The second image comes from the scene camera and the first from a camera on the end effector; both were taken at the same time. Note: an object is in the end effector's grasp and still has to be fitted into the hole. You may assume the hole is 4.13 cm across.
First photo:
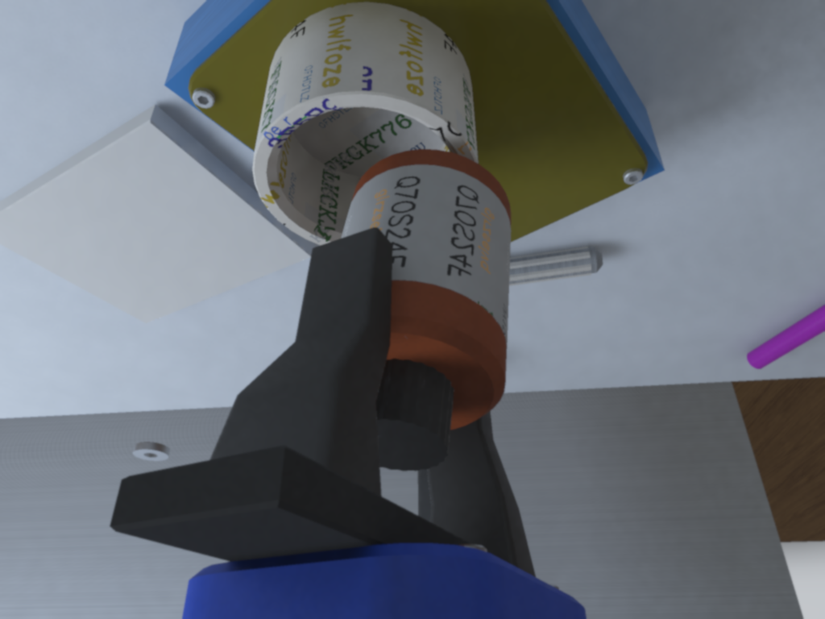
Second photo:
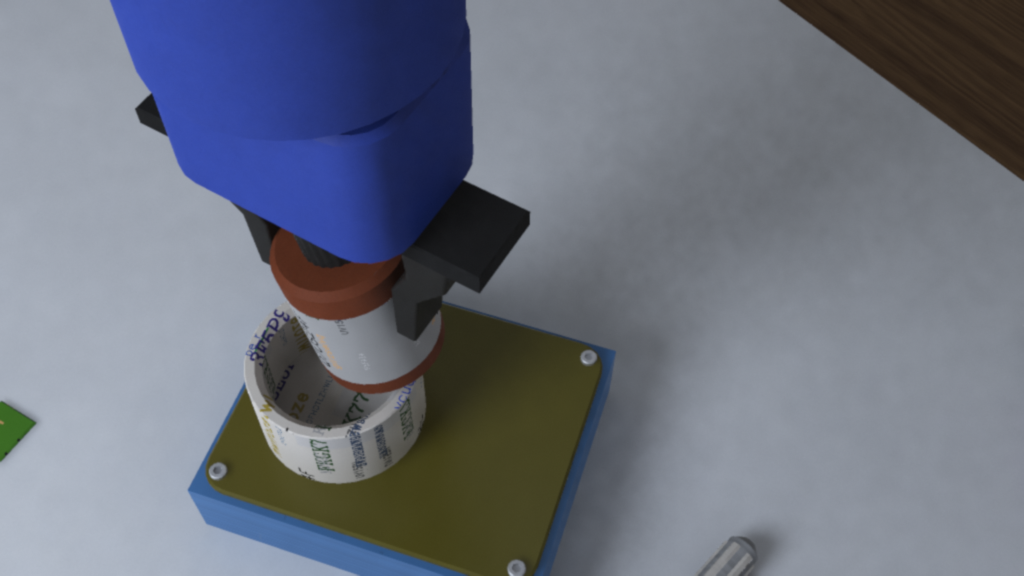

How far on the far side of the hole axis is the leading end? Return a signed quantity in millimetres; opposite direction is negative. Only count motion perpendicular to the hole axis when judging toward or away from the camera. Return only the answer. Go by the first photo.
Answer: +4.5
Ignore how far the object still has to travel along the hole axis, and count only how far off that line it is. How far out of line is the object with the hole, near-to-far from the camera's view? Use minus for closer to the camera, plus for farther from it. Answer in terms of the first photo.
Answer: +4.5 mm
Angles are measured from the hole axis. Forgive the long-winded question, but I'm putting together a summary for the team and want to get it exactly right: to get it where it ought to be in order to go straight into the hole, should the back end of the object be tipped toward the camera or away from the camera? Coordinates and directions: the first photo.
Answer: Away
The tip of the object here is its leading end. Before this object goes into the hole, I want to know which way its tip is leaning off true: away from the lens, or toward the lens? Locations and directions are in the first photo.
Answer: Away from the lens
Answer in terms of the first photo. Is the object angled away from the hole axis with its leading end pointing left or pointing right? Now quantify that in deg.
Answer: right, 7 degrees
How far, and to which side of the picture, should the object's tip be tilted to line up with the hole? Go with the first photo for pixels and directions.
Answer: 7° to the left
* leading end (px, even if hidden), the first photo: (431, 210)
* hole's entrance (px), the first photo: (366, 186)
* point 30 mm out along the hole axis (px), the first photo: (361, 294)
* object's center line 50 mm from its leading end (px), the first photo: (403, 390)
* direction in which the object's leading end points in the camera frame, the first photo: [0.13, -0.77, 0.63]
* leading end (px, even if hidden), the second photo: (384, 342)
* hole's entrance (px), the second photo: (332, 359)
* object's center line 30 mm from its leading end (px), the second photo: (356, 283)
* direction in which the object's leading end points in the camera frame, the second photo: [0.16, 0.57, 0.80]
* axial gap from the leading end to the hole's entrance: 3.0 mm
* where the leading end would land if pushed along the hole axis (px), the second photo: (385, 347)
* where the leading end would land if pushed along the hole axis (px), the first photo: (431, 200)
